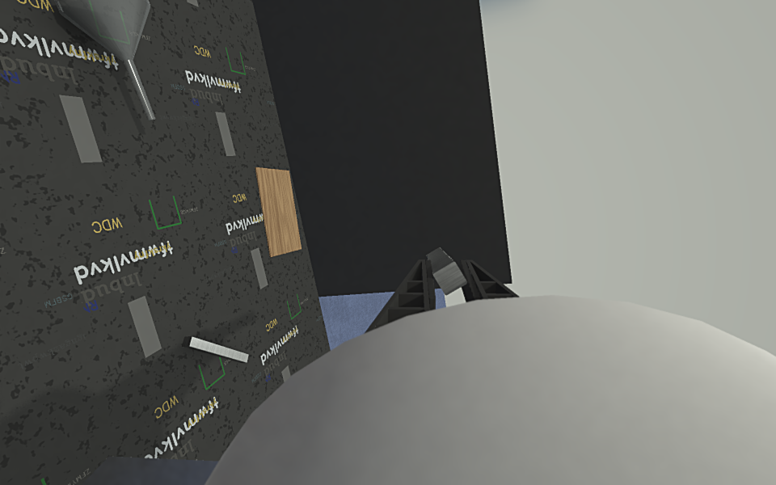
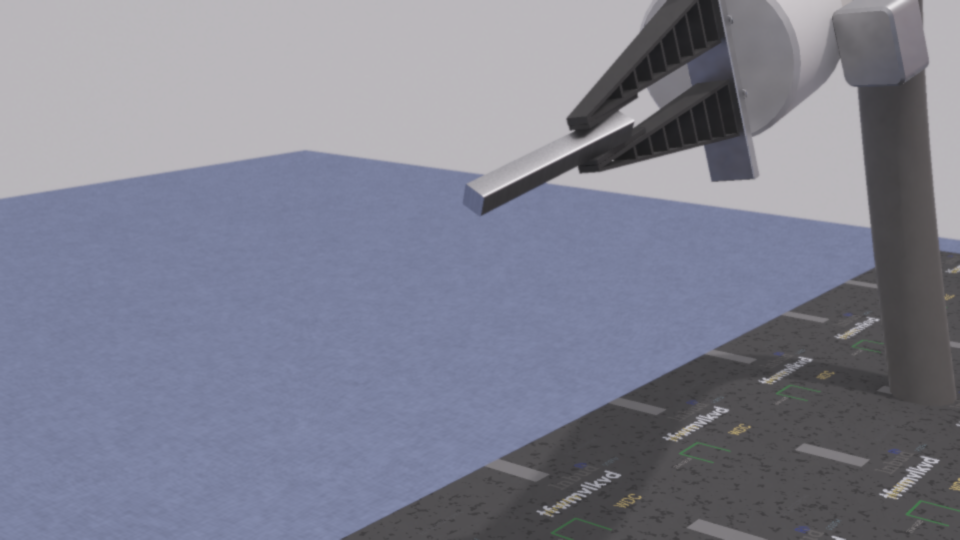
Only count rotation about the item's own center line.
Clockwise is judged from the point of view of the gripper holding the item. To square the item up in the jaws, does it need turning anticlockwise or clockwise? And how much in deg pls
Clockwise, 31°
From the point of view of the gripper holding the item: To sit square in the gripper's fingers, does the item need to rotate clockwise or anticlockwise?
Clockwise
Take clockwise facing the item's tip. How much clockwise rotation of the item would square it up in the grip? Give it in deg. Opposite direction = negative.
-31
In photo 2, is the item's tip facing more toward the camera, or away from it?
Toward
